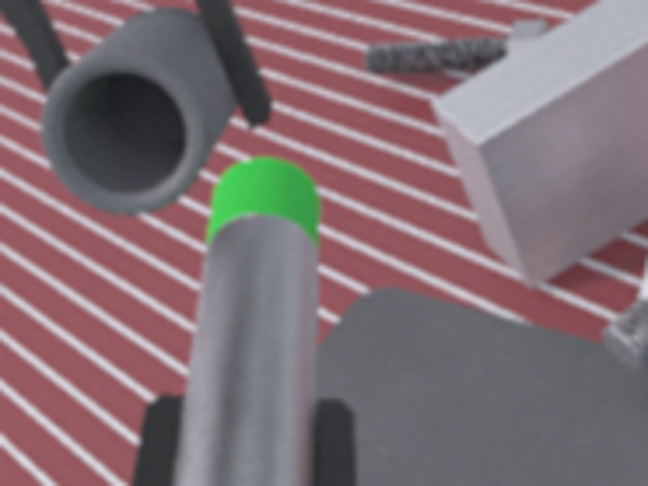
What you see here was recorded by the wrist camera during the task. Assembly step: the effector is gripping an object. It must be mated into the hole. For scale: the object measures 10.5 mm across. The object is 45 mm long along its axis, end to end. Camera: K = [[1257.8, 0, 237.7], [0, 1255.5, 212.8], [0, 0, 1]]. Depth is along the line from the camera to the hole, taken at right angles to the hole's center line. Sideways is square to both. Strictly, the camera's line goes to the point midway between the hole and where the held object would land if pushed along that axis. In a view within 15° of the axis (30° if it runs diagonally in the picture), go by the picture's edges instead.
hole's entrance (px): [122, 136]
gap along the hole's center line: 1 mm
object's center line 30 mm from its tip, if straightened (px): [217, 327]
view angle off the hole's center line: 21.0 degrees
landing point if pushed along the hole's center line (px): [268, 196]
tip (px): [266, 200]

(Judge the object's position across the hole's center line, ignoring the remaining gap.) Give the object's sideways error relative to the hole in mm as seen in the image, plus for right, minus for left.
+15 mm

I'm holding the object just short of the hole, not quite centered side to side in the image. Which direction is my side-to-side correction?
Leftward.

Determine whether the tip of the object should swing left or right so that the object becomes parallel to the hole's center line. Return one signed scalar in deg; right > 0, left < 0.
11.3

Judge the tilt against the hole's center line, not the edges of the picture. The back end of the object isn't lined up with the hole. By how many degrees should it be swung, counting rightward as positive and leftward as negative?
-11.3°

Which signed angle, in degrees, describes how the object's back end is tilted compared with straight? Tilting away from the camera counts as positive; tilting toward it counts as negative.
+10.8°
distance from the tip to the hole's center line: 16 mm
